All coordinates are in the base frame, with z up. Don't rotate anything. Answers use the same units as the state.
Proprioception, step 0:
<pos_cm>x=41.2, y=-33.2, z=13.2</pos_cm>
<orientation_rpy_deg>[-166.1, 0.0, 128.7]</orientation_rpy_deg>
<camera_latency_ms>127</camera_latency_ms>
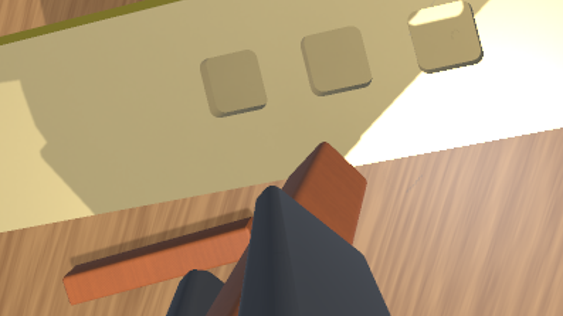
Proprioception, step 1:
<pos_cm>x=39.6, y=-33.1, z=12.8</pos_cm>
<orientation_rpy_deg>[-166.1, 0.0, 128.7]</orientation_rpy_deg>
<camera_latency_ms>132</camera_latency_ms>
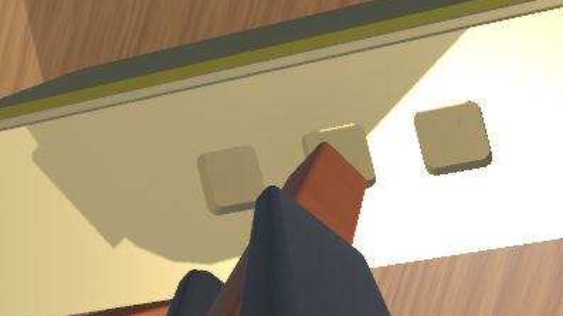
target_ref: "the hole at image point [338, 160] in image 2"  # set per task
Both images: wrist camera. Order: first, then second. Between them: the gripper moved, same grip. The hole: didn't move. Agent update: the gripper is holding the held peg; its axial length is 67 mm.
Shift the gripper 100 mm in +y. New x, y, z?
x=39.6, y=-23.1, z=12.8
